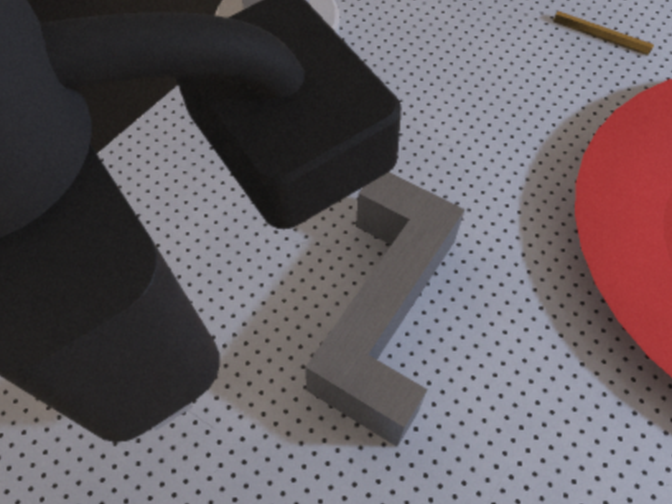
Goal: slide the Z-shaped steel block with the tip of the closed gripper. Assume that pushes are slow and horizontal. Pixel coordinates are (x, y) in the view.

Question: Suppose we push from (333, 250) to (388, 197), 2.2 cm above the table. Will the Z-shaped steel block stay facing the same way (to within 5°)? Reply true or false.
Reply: false
